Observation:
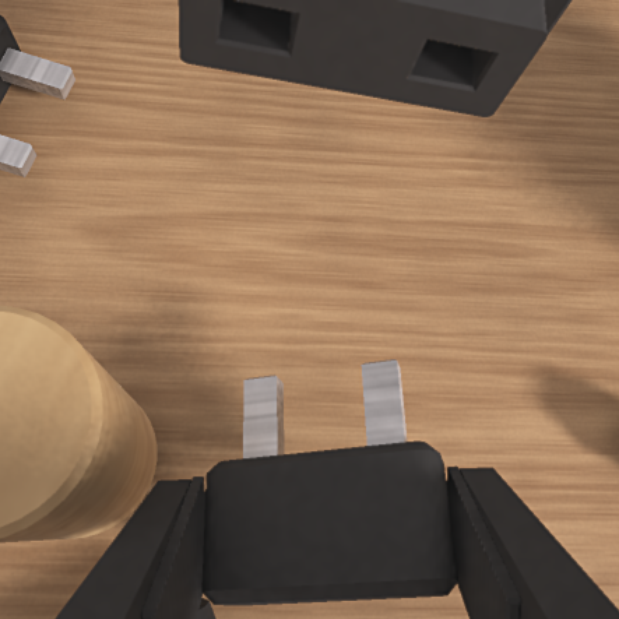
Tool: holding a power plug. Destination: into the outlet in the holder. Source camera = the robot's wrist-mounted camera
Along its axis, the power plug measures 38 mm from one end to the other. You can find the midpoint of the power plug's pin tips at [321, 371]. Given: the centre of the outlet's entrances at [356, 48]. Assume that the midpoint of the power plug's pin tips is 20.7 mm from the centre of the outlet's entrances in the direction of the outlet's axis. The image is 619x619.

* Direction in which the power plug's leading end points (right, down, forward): [-0.03, -0.91, 0.42]
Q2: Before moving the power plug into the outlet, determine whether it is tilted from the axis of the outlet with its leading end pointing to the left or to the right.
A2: Left
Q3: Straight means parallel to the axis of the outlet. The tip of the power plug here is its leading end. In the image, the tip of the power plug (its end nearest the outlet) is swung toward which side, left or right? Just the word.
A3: left
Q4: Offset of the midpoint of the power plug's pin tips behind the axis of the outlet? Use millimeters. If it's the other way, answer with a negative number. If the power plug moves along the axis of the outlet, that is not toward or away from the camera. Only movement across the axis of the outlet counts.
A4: 55.4
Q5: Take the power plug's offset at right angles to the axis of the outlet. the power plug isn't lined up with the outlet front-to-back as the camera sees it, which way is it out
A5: back, away from the camera
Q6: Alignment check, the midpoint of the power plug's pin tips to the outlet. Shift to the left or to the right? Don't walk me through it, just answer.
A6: Right
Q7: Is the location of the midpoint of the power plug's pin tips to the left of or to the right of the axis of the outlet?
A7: Left
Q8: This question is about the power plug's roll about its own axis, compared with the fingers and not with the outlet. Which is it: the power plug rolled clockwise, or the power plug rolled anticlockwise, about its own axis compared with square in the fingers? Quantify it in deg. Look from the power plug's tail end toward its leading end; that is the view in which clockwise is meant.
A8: Anticlockwise, 14°
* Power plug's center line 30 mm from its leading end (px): [328, 543]
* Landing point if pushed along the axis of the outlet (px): [326, 269]
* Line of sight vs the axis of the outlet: 46°
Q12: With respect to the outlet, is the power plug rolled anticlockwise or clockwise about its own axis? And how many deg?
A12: Anticlockwise, 26°
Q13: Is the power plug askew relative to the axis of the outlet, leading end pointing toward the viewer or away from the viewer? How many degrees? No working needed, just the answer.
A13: Away, 5°
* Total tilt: 7°
